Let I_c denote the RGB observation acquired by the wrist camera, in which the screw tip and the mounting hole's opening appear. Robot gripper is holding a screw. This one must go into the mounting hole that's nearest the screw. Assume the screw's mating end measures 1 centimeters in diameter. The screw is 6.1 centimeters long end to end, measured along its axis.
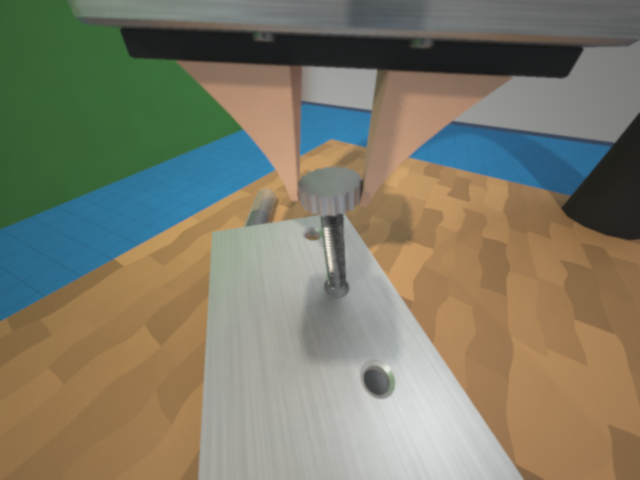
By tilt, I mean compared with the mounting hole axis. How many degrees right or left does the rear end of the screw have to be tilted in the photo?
7.7° right.

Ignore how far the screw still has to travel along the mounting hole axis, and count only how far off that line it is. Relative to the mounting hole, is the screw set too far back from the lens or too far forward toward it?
Too far back from the lens, 2.1 mm.

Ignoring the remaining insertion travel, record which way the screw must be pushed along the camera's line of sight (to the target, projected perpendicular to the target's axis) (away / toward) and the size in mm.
Toward, 2.1 mm
